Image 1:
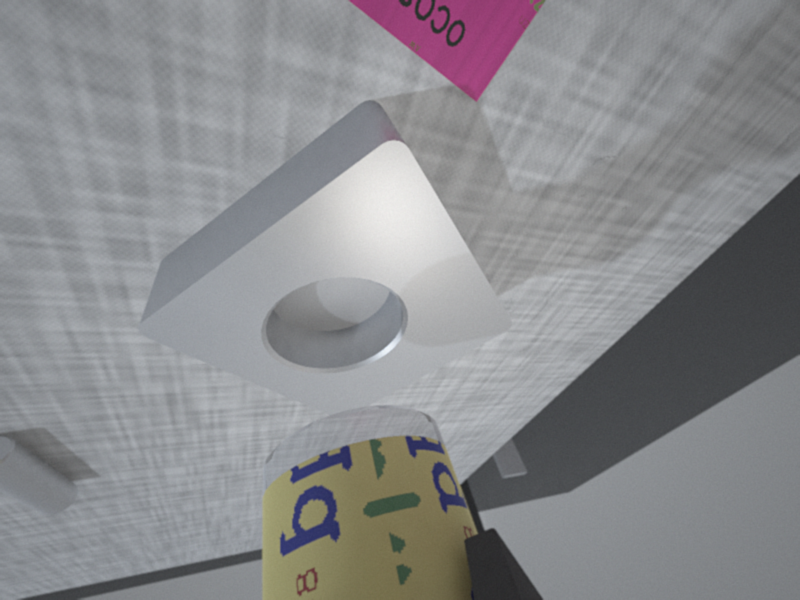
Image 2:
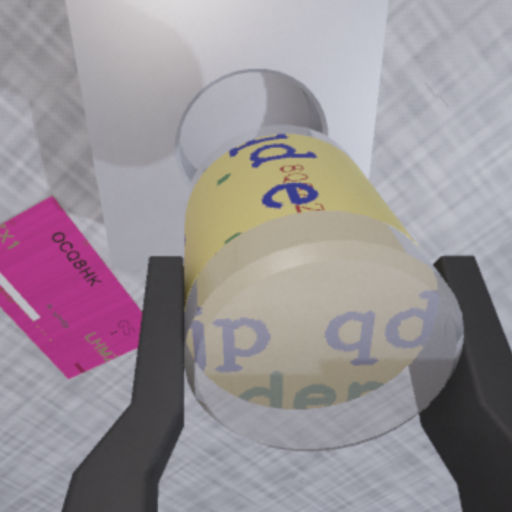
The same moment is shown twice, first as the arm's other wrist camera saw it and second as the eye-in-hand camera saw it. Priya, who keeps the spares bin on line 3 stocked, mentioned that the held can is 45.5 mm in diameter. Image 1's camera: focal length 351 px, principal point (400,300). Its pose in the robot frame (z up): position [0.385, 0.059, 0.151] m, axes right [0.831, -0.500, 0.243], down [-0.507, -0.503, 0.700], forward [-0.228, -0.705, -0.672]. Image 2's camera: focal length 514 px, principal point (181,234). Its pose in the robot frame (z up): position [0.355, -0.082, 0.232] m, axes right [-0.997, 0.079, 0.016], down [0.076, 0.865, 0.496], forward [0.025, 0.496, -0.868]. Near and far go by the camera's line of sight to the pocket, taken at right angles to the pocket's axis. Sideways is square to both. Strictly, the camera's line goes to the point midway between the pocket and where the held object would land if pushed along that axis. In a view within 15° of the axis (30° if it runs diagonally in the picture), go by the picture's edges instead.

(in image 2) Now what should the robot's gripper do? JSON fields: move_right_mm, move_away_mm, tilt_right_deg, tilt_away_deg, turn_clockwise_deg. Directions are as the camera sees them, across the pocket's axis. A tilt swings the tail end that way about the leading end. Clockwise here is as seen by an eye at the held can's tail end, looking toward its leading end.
{"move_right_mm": 0.5, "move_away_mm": -1.3, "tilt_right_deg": 1, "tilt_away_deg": 0, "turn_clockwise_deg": 0}
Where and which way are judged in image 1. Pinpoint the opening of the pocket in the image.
(338,331)
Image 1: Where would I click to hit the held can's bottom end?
(354,447)
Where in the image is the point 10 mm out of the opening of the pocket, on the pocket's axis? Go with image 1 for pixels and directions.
(342,355)
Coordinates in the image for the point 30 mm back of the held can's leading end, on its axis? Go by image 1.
(380,588)
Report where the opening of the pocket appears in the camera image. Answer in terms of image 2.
(251,147)
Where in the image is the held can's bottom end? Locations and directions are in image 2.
(272,208)
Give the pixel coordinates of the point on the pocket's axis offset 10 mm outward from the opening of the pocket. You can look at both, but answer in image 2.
(255,158)
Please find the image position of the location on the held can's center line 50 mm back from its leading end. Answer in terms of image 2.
(314,338)
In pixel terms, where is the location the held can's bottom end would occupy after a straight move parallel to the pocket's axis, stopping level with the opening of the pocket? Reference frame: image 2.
(251,151)
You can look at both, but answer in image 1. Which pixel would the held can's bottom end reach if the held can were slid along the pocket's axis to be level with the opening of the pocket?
(336,329)
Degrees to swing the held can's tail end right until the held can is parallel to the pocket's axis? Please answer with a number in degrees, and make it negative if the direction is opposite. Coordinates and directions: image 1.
-1
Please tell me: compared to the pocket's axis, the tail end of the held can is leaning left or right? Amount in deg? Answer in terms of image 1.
Right, 1°
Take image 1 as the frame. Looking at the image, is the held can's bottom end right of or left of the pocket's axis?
Left
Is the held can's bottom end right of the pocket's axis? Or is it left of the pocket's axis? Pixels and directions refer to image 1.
Left
